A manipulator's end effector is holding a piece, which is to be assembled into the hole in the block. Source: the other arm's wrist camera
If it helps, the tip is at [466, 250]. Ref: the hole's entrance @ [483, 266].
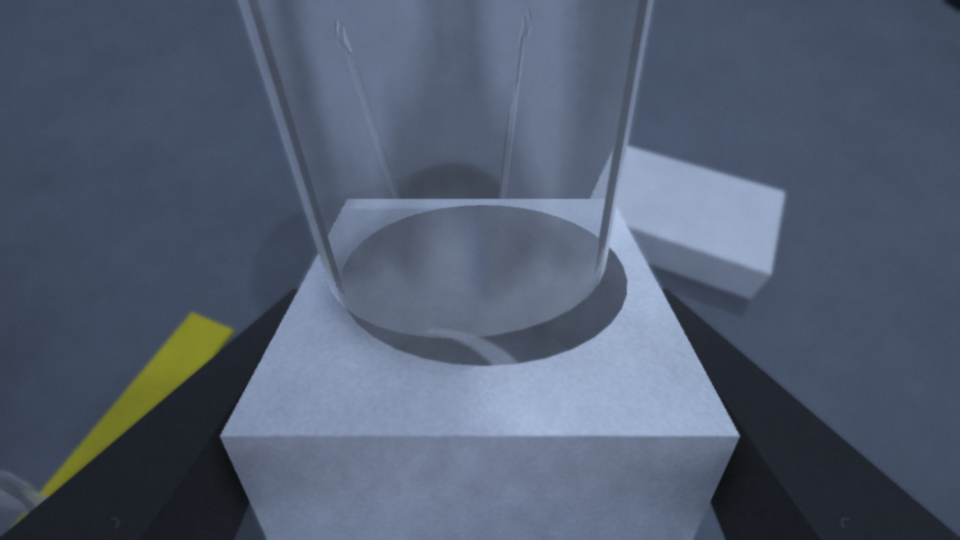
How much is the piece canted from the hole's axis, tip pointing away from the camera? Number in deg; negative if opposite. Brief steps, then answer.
Tip at [466, 250]
30 mm back along its center line: [456, 89]
If it were straight, that would be at [463, 90]
The difference has a component of 1.3 px away from the camera
At about 1.48 px/mm, that's 1.3 / 1.48 = 0.9 mm
Its tail end leans asin(0.9 / 30) = 2° that way, so its tip points toward the camera
=> -2

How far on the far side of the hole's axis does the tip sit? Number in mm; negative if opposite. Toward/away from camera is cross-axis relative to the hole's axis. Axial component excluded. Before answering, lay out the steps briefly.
Tip at [466, 250], hole at [483, 266]
Gap along the axis ≈ 3.5 mm
Pushed straight in, it lands at [466, 265]
Its miss has a component of 0.5 px away from the camera
Scale that way ≈ 2.73 px/mm
Offset = 0.5 / 2.73 = 0.2 mm
=> 0.2

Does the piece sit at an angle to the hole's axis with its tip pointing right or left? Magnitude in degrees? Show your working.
Tip at [466, 250]
30 mm back along its center line: [456, 89]
If it were straight, that would be at [463, 90]
The difference has a component of 7.6 px left
At about 6.21 px/mm, that's 7.6 / 6.21 = 1.2 mm
Its tail end leans asin(1.2 / 30) = 2° that way, so its tip points right
=> 2° right
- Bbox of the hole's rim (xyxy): [340, 205, 626, 364]
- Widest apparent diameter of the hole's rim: 286 px
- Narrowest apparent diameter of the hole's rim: 160 px
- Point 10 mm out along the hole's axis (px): [483, 221]
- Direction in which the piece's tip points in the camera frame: [0.04, 0.85, 0.52]
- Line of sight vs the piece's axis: 61°
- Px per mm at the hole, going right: 5.0
